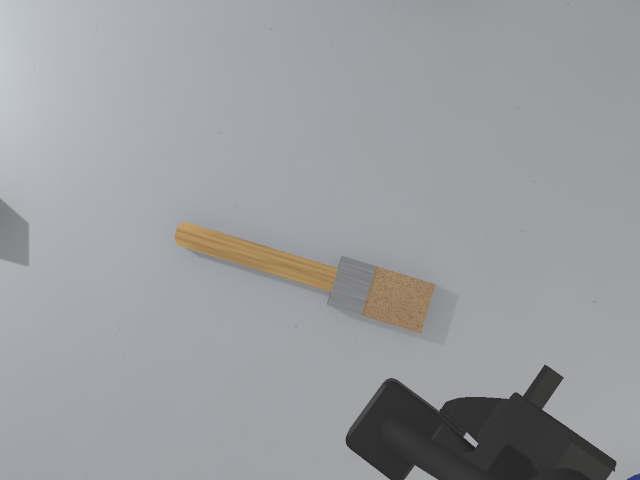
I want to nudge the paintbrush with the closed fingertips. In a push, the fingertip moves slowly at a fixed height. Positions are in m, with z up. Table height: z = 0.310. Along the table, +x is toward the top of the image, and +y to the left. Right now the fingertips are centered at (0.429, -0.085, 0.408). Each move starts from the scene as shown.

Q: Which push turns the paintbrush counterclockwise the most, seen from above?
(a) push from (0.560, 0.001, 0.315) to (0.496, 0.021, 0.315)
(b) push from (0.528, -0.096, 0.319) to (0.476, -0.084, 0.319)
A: (a)

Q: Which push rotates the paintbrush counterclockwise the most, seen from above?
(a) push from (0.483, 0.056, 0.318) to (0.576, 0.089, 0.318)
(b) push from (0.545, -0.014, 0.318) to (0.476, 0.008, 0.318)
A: (b)

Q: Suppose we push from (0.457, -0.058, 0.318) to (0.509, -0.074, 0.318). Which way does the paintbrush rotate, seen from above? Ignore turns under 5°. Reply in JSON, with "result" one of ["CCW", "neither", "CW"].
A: {"result": "CCW"}

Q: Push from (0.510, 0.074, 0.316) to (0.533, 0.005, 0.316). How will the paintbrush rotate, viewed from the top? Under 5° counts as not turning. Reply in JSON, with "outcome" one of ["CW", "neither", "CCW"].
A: {"outcome": "CW"}

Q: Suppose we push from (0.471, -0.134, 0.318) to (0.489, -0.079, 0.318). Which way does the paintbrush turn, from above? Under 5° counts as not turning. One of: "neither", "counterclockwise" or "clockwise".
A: neither

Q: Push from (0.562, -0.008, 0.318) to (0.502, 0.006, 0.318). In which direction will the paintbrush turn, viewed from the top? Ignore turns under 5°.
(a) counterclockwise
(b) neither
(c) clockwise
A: a
